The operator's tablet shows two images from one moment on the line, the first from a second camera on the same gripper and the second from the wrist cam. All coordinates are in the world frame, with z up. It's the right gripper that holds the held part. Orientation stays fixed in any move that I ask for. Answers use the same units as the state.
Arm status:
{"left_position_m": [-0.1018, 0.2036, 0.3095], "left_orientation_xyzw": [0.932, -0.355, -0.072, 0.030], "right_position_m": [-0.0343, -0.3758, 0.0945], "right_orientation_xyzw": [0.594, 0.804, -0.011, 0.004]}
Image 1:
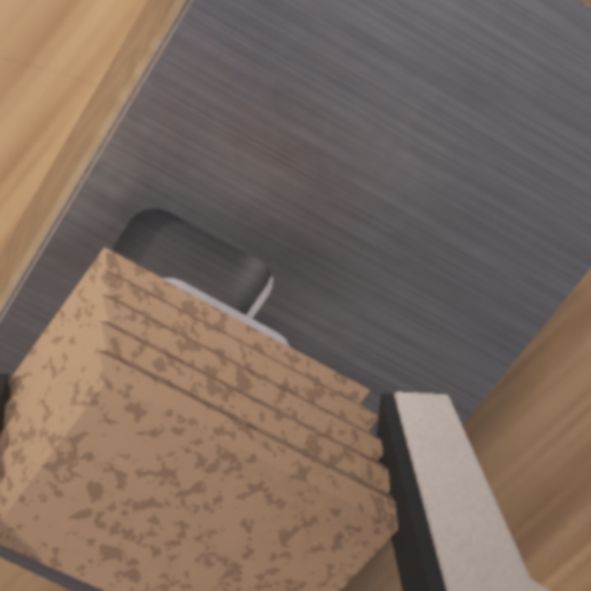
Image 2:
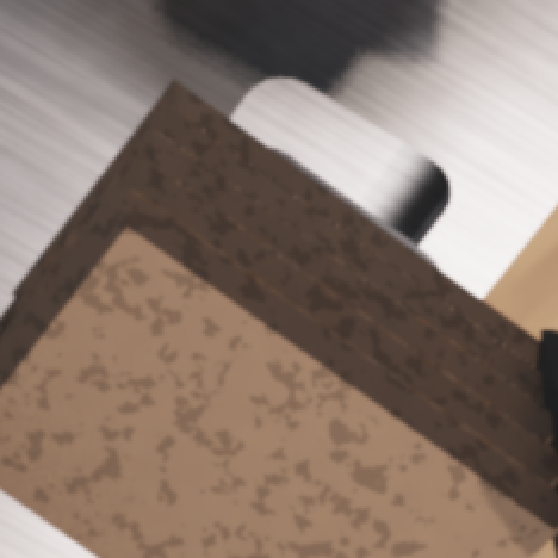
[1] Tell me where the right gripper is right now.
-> [-0.0343, -0.3758, 0.0945]
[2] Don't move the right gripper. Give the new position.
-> [-0.0343, -0.3758, 0.0945]
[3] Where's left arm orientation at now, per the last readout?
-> [0.932, -0.355, -0.072, 0.030]
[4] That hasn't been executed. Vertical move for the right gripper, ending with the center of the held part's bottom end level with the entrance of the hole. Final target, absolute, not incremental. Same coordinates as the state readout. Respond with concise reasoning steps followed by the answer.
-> Now at [-0.0343, -0.3758, 0.0945]
Move by [0.0000, 0.0000, -0.0171]
x: -0.0343 + 0.0000 = -0.0343
y: -0.3758 + 0.0000 = -0.3758
z: 0.0945 - 0.0171 = 0.0774
Answer: [-0.0343, -0.3758, 0.0774]
